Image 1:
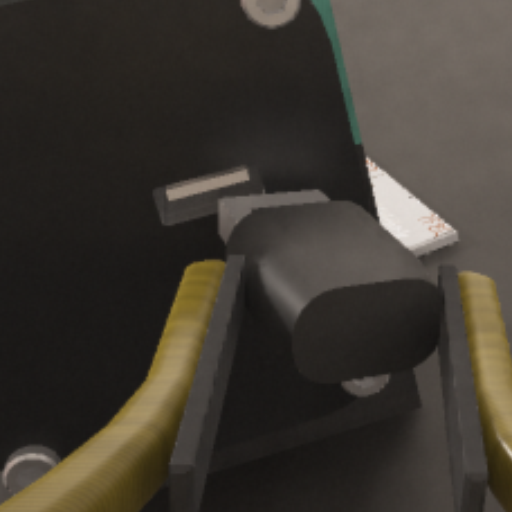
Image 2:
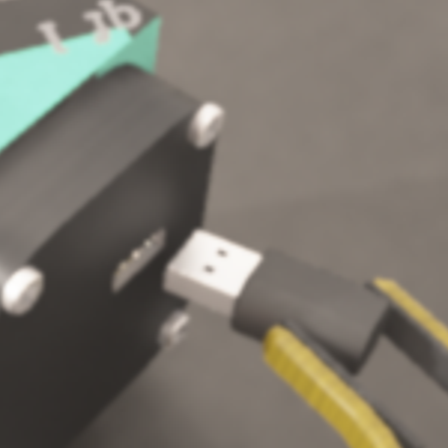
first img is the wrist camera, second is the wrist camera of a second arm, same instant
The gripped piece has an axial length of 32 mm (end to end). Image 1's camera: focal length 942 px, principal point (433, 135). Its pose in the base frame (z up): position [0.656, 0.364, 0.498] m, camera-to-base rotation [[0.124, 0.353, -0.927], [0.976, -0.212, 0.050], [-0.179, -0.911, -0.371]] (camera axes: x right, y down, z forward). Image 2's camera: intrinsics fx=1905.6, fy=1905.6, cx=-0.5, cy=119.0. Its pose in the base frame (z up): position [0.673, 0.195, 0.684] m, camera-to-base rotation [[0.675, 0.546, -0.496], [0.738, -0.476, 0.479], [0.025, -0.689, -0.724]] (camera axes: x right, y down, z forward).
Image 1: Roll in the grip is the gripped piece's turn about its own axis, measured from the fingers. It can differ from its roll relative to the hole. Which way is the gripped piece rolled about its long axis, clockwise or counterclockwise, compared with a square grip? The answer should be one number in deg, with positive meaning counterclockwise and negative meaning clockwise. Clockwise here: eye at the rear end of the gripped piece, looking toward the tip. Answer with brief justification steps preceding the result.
Across its tip, its midline runs from (218, 216) to (319, 206)
Square in the fingers, that would run from (218, 215) to (319, 208)
So it's rolled about 2° counterclockwise
Answer: 2

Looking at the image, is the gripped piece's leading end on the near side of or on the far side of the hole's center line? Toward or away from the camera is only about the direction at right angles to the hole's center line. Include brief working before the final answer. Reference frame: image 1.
Image 1: tip at (270, 211), hole at (210, 194)
Image 2: tip at (179, 258), hole at (138, 260)
Let g be the gap along the axis, d the offset away from image 1's camera, and s the offset to the right in image 1
s ≈ 6.6 mm
In image 1 it looks 2.4 mm out along the axis: 0.38 g + 0.92 d - 0.07 s = 2.4
In image 2 it looks 5.3 mm out along the axis: 0.94 g + 0.25 d + 0.23 s = 5.3
Solving: g = 3.6 mm, d = 1.6 mm
Answer: far side

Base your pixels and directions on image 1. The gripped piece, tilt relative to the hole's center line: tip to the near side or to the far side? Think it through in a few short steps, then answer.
Tip at (270, 211)
30 mm back along its center line: (361, 319)
If it were straight, that would be at (297, 349)
The difference has a component of 15.3 px to the near side
At about 9.89 px/mm, that's 15.3 / 9.89 = 1.5 mm
Its rear end leans asin(1.5 / 30) = 3° that way, so its tip points to the far side
Answer: far side

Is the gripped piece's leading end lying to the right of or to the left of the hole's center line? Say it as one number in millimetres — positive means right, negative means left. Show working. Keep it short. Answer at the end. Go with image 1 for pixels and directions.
Tip at (270, 211), hole at (210, 194)
Gap along the axis ≈ 3.5 mm
Pushed straight in, it lands at (267, 199)
Its miss has a component of 56.6 px right
Scale that way ≈ 8.59 px/mm
Offset = 56.6 / 8.59 = 6.6 mm
Answer: 6.6

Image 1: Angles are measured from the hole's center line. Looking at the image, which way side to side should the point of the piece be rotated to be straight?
Right

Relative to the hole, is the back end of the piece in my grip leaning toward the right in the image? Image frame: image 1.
Yes

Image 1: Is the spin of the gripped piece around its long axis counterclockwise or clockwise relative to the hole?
clockwise

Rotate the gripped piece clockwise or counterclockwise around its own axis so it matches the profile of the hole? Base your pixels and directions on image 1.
counterclockwise
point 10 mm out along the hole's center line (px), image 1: (212, 230)
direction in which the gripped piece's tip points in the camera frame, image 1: [-0.42, -0.25, 0.87]
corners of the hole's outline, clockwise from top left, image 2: (115, 273), (164, 226), (161, 247), (112, 293)
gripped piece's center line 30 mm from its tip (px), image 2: (358, 333)
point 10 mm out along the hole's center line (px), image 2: (190, 293)
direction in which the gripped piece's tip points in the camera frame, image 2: [-0.87, -0.35, 0.34]
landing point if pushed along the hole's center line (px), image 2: (162, 247)
